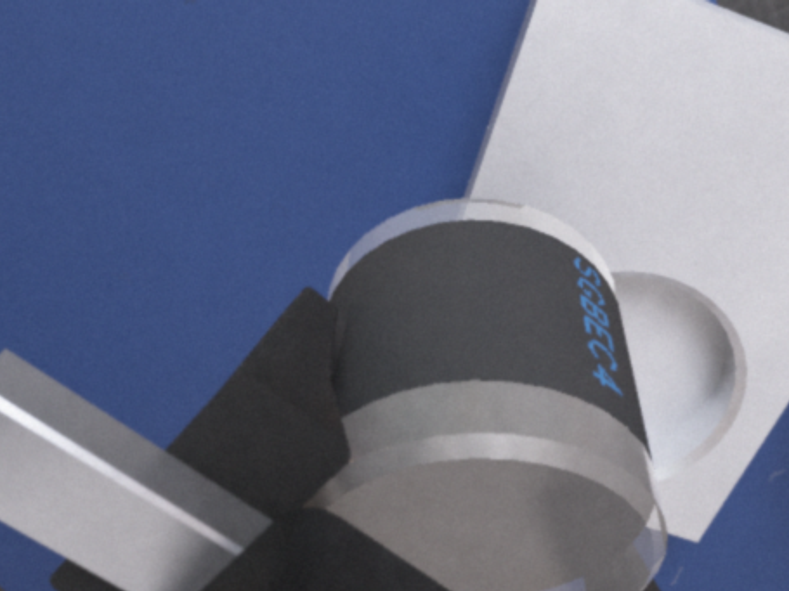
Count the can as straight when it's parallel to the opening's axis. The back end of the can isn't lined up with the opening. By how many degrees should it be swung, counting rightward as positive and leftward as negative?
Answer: -2.6°
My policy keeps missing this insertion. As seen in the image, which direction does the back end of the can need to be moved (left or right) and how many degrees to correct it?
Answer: Left, 2.6 degrees
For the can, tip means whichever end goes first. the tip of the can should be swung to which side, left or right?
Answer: right
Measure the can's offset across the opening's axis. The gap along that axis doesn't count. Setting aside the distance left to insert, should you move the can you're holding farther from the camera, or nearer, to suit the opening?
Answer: Farther
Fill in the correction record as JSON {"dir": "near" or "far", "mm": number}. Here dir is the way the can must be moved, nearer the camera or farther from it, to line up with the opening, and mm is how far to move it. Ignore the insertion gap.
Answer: {"dir": "far", "mm": 33.0}
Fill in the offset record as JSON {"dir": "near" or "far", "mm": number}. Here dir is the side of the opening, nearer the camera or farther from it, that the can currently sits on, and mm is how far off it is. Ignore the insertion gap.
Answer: {"dir": "near", "mm": 33.0}
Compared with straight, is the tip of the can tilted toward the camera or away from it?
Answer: The tip is tilted 14.8° toward the camera.
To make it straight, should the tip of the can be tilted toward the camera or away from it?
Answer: The tip should be tilted 14.8° away from the camera.
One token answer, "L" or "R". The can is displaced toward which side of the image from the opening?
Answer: L
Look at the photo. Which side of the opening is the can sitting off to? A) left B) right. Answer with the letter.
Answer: A
